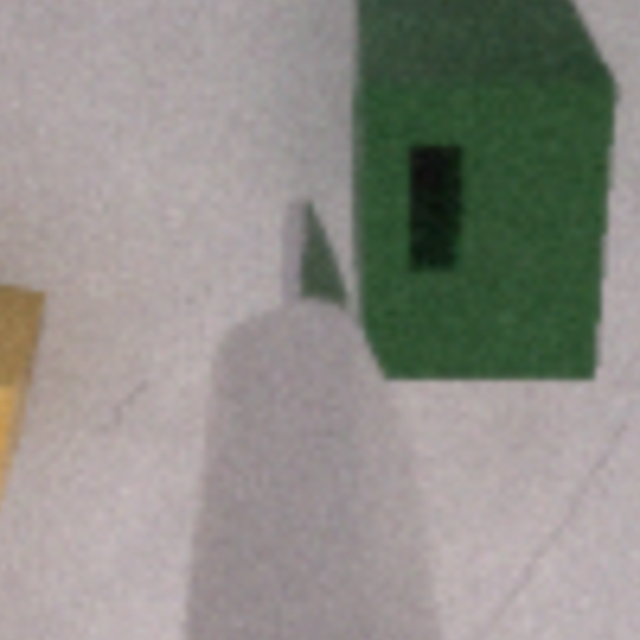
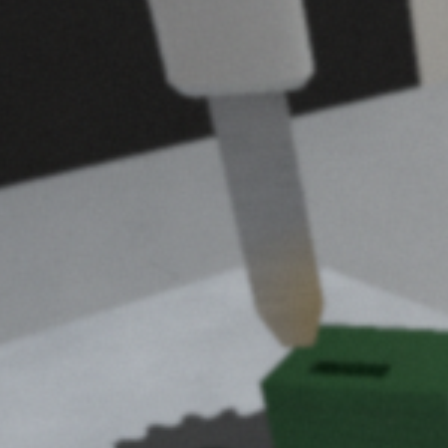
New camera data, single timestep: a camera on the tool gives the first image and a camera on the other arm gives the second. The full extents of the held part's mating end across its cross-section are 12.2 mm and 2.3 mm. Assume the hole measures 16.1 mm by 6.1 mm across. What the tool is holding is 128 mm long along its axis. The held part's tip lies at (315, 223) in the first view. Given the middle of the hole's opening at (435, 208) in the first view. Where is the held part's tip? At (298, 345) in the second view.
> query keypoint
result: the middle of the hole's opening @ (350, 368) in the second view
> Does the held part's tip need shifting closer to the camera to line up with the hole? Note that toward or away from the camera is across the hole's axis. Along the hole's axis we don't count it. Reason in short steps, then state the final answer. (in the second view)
The second view: leading end at (298, 345), hole at (350, 368)
The first view: leading end at (315, 223), hole at (435, 208)
Let g be the gap along the axis, d the offset away from the second view's camera, and s the offset to the right in the second view
s ≈ -8.7 mm
In the second view it looks 5.4 mm out along the axis: 0.91 g + 0.41 d + 0.01 s = 5.4
In the first view it looks -13.8 mm across the axis (right is positive): 0.96 d + 0.27 s = -13.8
Solving: g = 11.4 mm, d = -11.9 mm
Answer: no
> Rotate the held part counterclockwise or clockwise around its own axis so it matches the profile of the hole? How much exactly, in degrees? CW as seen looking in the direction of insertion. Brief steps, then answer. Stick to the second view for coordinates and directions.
Across its leading end, its midline runs from (283, 347) to (313, 343)
Matched to the hole, that would run from (284, 344) to (312, 346)
So it's rolled about 24° counterclockwise
Answer: 24 deg clockwise
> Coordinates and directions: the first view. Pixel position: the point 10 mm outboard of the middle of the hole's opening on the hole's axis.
(440, 238)
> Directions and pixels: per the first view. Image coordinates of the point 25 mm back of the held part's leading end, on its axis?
(316, 309)
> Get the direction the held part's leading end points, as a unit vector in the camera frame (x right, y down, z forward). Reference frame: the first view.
[0.00, -0.42, 0.91]
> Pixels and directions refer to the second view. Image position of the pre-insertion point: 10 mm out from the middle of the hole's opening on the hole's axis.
(341, 322)
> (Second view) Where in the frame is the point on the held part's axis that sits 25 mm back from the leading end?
(271, 215)
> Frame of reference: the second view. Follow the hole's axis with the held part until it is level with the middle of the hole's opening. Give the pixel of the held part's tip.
(309, 399)
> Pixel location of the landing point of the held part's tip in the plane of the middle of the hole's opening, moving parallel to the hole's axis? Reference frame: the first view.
(315, 189)
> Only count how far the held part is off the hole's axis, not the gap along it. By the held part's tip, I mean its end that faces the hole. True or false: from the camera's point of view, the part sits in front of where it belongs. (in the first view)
True
